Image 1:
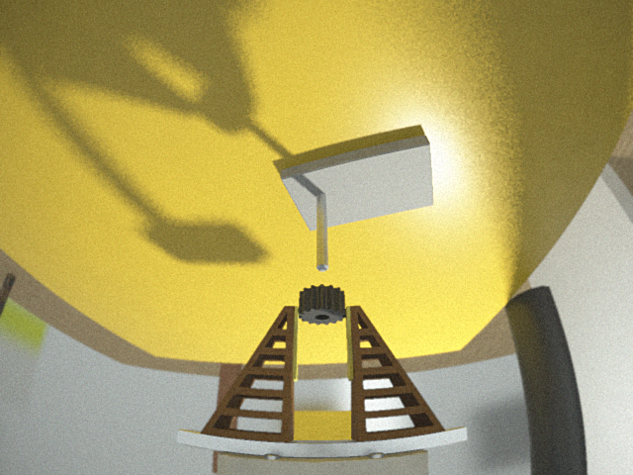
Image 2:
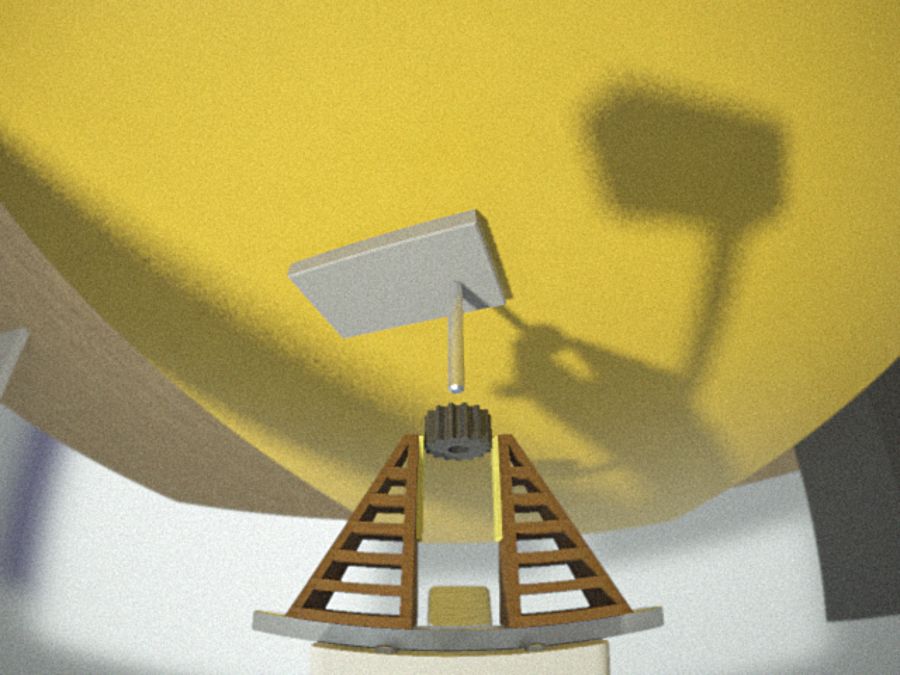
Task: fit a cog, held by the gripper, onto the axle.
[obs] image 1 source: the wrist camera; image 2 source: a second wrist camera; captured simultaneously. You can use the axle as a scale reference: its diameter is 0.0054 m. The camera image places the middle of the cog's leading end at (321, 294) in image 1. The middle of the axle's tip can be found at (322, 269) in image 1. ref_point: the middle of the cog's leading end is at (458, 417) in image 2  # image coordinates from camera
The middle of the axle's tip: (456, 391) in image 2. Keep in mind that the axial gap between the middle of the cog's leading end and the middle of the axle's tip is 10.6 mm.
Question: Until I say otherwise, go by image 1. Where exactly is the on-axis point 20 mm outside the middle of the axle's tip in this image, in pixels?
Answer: (323, 311)
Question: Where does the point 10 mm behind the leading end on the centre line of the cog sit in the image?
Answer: (322, 316)
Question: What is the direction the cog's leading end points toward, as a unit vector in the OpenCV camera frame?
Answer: [0.00, -0.81, 0.59]
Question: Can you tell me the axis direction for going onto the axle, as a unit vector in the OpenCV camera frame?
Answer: [0.00, -0.80, 0.60]
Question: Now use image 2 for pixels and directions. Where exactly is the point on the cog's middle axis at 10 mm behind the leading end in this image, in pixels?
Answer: (458, 448)
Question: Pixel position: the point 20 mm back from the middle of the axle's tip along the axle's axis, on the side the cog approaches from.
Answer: (457, 450)
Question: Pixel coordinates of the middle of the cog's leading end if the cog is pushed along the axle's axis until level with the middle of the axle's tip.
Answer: (457, 386)
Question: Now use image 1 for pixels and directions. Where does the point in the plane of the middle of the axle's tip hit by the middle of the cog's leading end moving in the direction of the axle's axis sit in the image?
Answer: (321, 273)
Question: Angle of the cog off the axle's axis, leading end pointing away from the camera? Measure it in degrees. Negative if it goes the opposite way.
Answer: -1
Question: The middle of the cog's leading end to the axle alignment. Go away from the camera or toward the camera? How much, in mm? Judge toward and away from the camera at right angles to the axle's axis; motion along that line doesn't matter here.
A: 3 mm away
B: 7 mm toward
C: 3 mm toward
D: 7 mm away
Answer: C
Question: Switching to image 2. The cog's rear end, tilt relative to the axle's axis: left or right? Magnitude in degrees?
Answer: 0°
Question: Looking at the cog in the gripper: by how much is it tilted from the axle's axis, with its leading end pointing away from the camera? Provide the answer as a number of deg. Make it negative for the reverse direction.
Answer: 1
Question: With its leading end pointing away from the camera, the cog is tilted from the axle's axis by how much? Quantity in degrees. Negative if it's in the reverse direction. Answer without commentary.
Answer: 1
